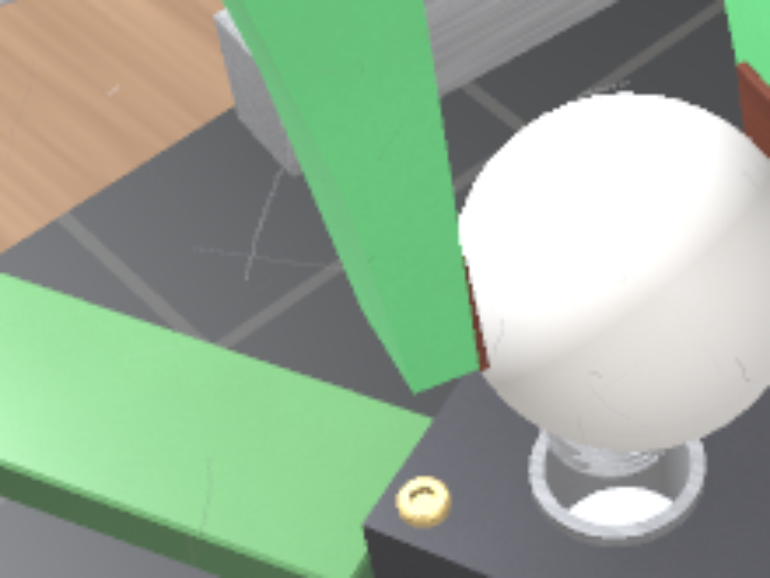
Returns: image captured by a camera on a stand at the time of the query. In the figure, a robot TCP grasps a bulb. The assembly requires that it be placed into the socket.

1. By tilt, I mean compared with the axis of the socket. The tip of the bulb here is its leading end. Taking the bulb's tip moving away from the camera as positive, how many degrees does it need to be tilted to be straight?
-15°

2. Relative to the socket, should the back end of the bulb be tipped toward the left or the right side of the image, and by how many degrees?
Toward the left side, 5 degrees

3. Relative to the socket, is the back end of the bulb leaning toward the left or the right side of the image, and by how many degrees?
Toward the right side, 5 degrees

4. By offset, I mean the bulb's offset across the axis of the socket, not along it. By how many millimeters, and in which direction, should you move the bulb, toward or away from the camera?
2.5 mm toward the camera

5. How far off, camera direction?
2.5 mm too far from the camera.
